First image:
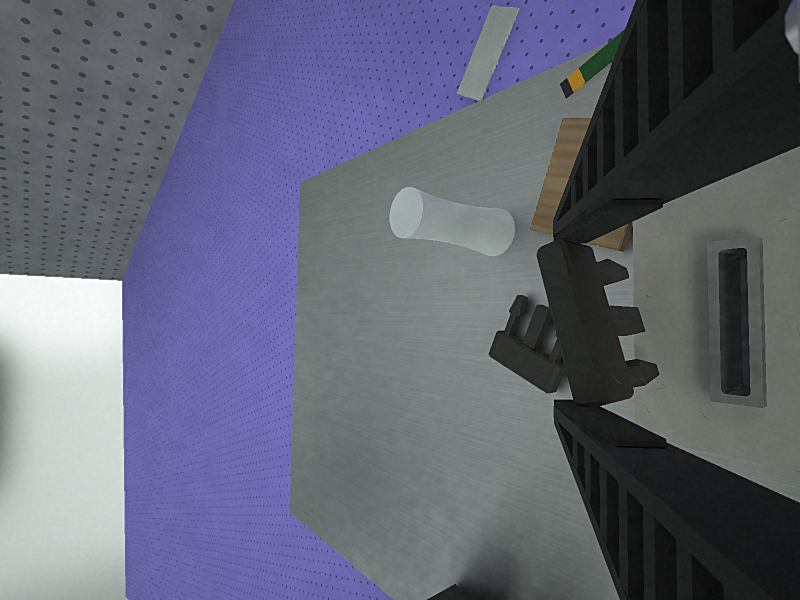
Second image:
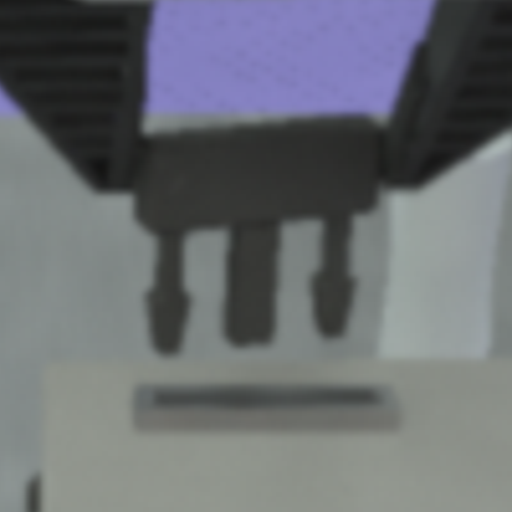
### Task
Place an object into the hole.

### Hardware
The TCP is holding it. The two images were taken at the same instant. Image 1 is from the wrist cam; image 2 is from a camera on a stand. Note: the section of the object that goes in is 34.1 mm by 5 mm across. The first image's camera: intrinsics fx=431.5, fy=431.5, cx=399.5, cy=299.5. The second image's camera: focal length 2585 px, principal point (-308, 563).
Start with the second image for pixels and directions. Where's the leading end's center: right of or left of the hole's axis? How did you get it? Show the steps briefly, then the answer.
Leading end at (248, 341), hole at (265, 397)
Gap along the axis ≈ 0.1 mm
Pushed straight in, it lands at (248, 342)
Its miss has a component of 20.2 px left
Scale that way ≈ 6.59 px/mm
Offset = 20.2 / 6.59 = 3.1 mm
Answer: left
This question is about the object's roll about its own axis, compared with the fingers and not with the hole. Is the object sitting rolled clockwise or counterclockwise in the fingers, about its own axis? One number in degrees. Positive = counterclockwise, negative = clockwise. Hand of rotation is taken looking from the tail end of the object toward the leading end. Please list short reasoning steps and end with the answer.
Across its leading end, its midline runs from (155, 351) to (339, 332)
Square in the fingers, that would run from (150, 342) to (346, 341)
So it's rolled about 15° counterclockwise
Answer: 15
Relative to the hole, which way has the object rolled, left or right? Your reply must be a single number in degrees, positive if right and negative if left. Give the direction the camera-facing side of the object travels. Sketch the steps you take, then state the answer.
Across its leading end, its midline runs from (155, 351) to (339, 332)
Matched to the hole, that would run from (150, 342) to (346, 341)
So it's rolled about 15° right
Answer: 15
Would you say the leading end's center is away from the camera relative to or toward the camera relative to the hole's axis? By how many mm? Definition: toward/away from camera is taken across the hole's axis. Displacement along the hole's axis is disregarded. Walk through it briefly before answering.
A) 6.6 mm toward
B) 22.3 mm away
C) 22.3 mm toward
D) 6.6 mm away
The second image: leading end at (248, 341), hole at (265, 397)
The first image: leading end at (633, 321), hole at (733, 321)
Let g be the gap along the axis, d the offset away from the second image's camera, and s the offset to the right in the second image
s ≈ -3.1 mm
In the second image it looks 8.7 mm out along the axis: 0.92 g + 0.39 d = 8.7
In the first image it looks 22.0 mm out along the axis: 0.21 g + 0.97 d - 0.11 s = 22.0
Solving: g = 0.0 mm, d = 22.3 mm
Answer: B
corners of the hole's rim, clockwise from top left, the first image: (718, 250), (746, 247), (750, 396), (721, 393)
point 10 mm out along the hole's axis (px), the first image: (721, 321)
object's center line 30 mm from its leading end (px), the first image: (579, 321)
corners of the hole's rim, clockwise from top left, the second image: (148, 390), (379, 390), (384, 404), (150, 405)
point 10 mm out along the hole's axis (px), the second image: (268, 335)
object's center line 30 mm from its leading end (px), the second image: (258, 160)
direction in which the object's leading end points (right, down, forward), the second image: [0.04, 0.90, 0.44]
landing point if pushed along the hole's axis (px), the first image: (633, 321)
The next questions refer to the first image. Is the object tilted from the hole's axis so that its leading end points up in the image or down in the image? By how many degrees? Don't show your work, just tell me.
0°
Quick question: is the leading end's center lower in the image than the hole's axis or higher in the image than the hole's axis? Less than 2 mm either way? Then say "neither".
neither
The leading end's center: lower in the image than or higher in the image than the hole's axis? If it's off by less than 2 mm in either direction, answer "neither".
neither
